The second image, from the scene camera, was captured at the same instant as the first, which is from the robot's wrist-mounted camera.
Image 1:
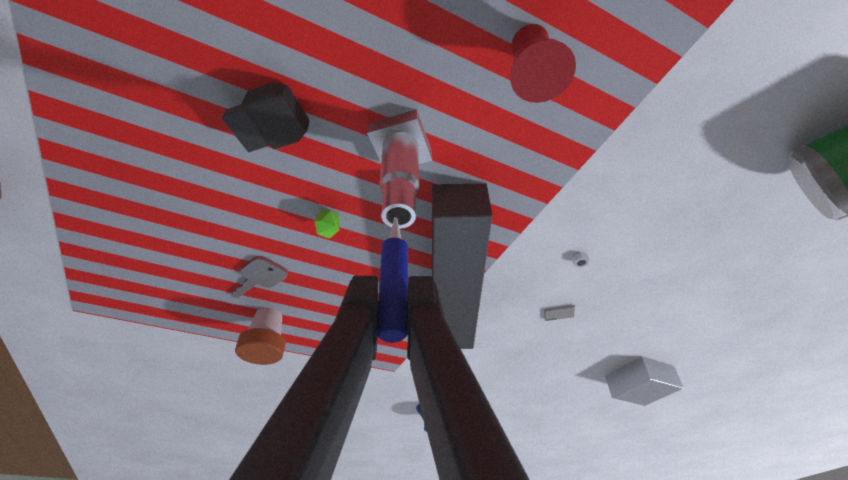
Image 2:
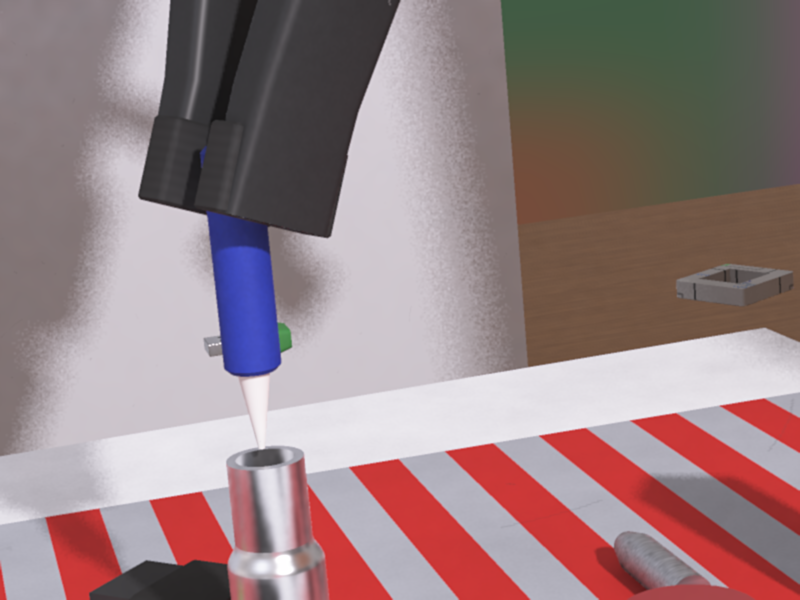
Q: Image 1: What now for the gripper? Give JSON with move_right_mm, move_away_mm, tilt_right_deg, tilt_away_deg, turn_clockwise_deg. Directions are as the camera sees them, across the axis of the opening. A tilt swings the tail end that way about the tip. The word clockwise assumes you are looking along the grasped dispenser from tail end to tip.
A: {"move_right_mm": 1.2, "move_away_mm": 0.2, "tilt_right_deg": 0, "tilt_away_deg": 0, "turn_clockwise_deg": 0}
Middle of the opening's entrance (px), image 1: [398, 216]
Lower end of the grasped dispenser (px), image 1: [395, 218]
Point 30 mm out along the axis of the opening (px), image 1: [397, 270]
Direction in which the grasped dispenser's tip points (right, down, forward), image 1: [-0.03, -0.74, 0.67]
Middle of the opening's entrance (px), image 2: [265, 457]
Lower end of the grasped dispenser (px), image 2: [261, 448]
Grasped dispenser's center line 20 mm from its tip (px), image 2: [250, 344]
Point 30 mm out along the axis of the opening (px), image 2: [248, 300]
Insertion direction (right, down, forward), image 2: [0.09, 0.97, 0.22]
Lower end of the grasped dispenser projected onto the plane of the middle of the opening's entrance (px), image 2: [262, 456]
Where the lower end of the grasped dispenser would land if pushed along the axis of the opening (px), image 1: [395, 215]
